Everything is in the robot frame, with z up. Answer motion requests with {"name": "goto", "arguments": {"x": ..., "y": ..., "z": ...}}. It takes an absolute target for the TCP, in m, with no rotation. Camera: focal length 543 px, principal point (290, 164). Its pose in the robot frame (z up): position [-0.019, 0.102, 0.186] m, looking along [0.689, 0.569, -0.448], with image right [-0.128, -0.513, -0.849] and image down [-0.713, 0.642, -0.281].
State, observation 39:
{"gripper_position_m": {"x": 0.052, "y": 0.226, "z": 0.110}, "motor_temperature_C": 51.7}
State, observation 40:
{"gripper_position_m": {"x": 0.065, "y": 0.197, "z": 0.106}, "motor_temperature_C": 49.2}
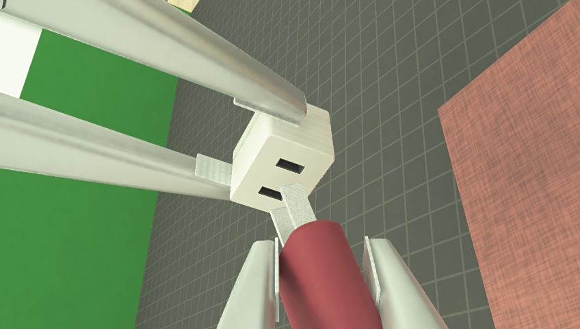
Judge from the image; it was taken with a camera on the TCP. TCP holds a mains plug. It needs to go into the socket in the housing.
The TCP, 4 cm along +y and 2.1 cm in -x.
{"name": "goto", "arguments": {"x": 0.044, "y": 0.237, "z": 0.106}}
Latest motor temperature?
49.2 C
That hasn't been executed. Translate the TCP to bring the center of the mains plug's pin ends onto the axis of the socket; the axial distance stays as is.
{"name": "goto", "arguments": {"x": 0.065, "y": 0.199, "z": 0.106}}
